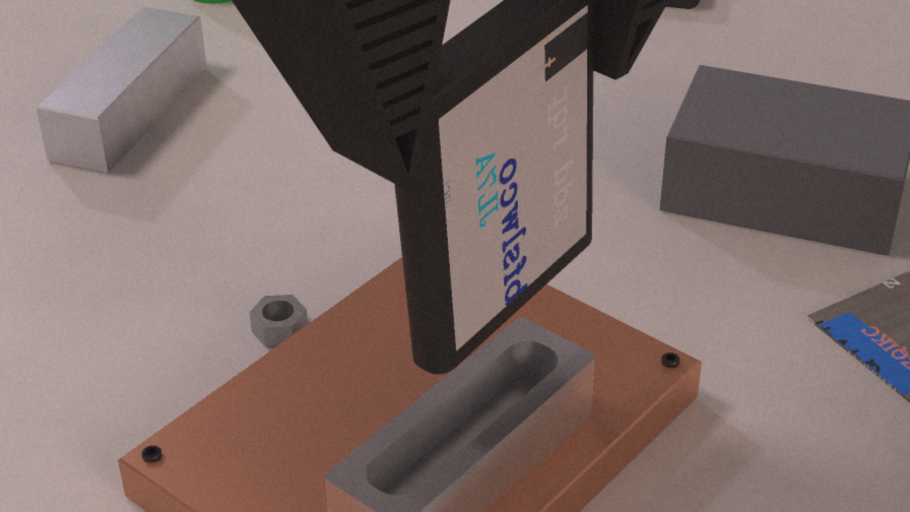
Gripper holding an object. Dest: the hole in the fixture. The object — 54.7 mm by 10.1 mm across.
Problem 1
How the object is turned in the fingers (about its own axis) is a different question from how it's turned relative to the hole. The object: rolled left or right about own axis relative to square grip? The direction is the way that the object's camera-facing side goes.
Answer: Right
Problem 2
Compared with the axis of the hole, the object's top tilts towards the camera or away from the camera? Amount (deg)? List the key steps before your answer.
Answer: Lower end at (505, 297)
50 mm back along its center line: (497, 110)
If it were straight, that would be at (509, 98)
The difference has a component of 11.0 px towards the camera
At about 2.75 px/mm, that's 11.0 / 2.75 = 4.0 mm
Its top leans asin(4.0 / 50) = 5° that way, so its lower end points away from the camera
Answer: 5° towards
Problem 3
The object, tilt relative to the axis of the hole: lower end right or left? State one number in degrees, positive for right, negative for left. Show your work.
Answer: Lower end at (505, 297)
50 mm back along its center line: (497, 110)
If it were straight, that would be at (509, 98)
The difference has a component of 12.0 px left
At about 5.16 px/mm, that's 12.0 / 5.16 = 2.3 mm
Its top leans asin(2.3 / 50) = 3° that way, so its lower end points right
Answer: +3
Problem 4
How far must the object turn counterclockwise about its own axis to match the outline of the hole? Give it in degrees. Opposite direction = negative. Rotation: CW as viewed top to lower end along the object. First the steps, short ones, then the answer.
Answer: Across its lower end, its midline runs from (489, 288) to (521, 305)
Matched to the hole, that would run from (489, 288) to (521, 305)
So it's rolled about 0°
Answer: 0
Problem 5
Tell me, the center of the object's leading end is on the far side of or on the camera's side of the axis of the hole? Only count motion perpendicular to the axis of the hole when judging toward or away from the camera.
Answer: Far side
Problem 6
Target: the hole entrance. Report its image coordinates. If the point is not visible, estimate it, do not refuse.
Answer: (465, 413)
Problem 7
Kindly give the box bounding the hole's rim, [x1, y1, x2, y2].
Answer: [354, 334, 567, 502]
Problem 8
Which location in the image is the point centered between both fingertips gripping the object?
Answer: (488, 110)
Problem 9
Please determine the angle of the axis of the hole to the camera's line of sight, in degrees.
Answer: 46
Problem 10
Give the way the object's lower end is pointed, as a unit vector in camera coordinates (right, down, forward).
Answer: [0.06, 0.74, 0.67]
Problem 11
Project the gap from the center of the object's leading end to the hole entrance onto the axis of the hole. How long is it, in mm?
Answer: 19.4 mm
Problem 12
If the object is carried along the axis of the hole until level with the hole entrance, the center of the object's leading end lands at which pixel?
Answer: (504, 364)
